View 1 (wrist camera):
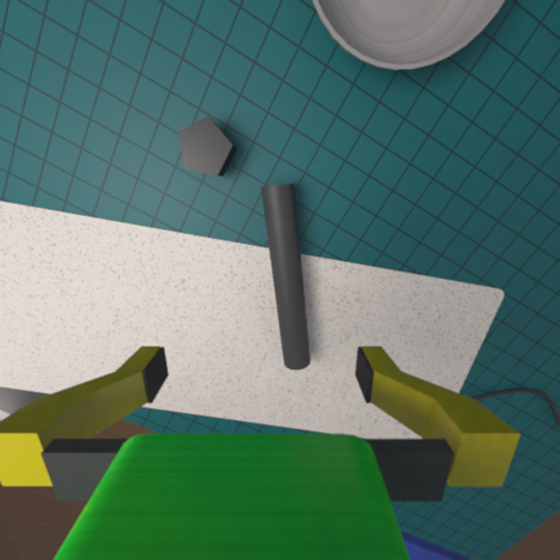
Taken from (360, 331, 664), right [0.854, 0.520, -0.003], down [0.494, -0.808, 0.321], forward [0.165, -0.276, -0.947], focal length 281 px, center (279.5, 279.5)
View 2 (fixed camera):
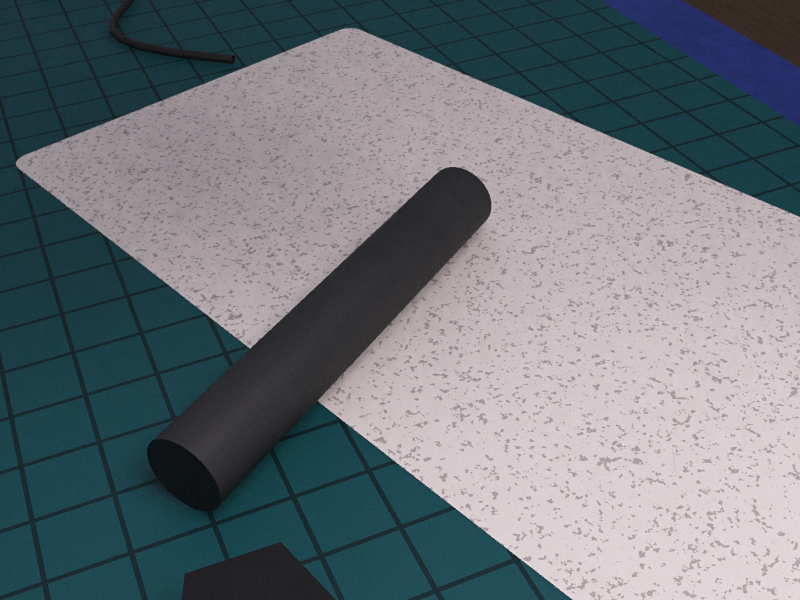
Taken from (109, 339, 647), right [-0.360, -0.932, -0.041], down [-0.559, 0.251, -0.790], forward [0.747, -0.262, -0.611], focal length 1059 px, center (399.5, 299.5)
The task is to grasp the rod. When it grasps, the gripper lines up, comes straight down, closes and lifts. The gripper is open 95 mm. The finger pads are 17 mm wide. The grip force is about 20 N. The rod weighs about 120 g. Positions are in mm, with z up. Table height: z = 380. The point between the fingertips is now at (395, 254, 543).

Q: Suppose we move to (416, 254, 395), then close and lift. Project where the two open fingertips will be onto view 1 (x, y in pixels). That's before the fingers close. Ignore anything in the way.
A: (241, 283) and (335, 282)

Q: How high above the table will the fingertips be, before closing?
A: 15 mm

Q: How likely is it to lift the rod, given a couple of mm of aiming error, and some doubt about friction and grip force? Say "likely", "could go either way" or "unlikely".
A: likely
